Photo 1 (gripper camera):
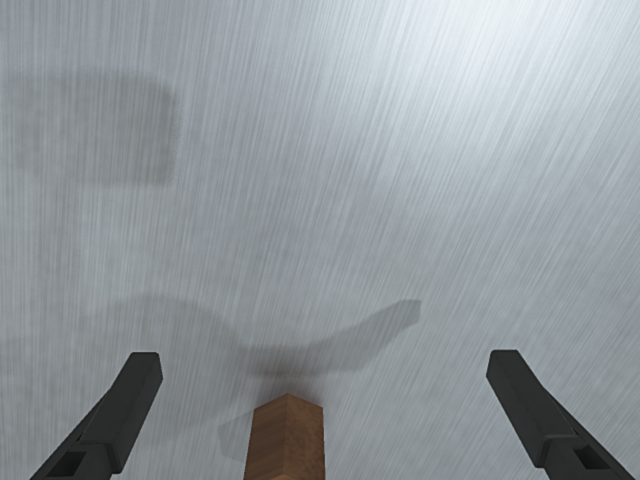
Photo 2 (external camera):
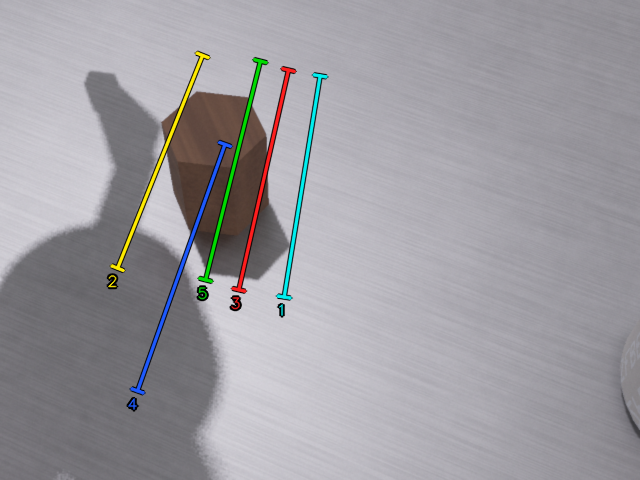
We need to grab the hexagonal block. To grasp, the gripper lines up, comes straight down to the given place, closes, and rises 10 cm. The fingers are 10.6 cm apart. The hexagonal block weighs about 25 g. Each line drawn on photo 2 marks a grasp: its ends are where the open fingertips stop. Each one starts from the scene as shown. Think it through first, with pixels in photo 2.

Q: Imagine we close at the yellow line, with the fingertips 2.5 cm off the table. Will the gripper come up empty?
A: Open fingertips: (117, 268) and (202, 55)
Way in: clear.
The fingers overlap it by 1.9 cm from their tips.
They meet a corner or a slope.
That's too steep for friction to hold.
Answer: Yes

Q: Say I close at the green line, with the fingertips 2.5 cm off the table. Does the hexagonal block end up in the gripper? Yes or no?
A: Open fingertips: (205, 279) and (260, 61)
Way in: clear.
The fingers overlap it by 1.8 cm from their tips.
Width at the pads: 3.3 cm
Once gripped, the pads press on it head-on.
Weight: about 25 g
Center of mass: (217, 165), 0.7 cm horizontally from the middle of where it's gripped
The pads can hold that.
Answer: Yes
